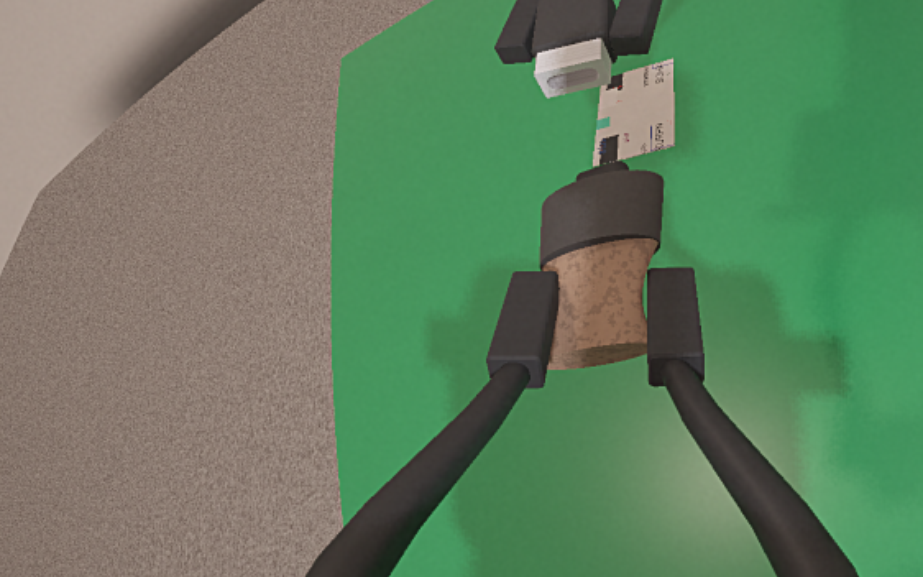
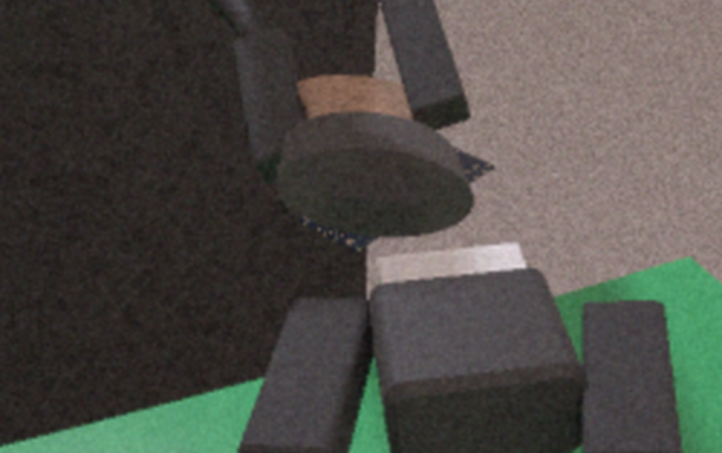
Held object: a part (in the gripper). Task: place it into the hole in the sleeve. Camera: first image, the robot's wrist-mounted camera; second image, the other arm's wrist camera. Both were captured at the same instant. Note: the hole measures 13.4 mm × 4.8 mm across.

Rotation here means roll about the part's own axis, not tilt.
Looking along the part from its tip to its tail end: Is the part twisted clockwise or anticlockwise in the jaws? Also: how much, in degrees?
26 degrees clockwise
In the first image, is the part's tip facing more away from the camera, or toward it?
away
